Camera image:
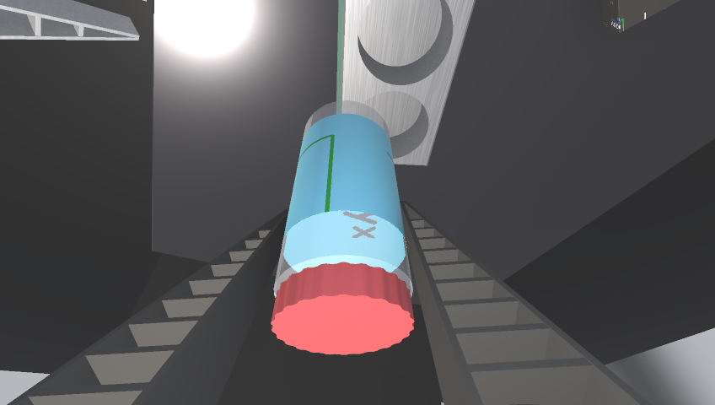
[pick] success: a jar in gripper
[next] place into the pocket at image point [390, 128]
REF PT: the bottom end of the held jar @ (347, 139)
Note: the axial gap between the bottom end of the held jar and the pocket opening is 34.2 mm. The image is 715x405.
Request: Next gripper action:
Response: Move the jar 3.11 cm to the right and 1.68 cm further from the camera. Then push it straight in.
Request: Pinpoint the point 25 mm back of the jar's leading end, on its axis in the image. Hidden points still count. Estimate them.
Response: (346, 162)
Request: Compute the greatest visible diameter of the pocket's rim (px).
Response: 77 px
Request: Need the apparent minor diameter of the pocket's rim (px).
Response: 67 px
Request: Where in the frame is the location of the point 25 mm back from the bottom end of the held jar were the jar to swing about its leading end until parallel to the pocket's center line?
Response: (347, 162)
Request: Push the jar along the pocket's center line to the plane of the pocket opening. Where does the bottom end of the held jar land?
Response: (347, 112)
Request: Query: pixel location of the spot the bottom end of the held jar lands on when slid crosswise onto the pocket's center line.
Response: (395, 155)
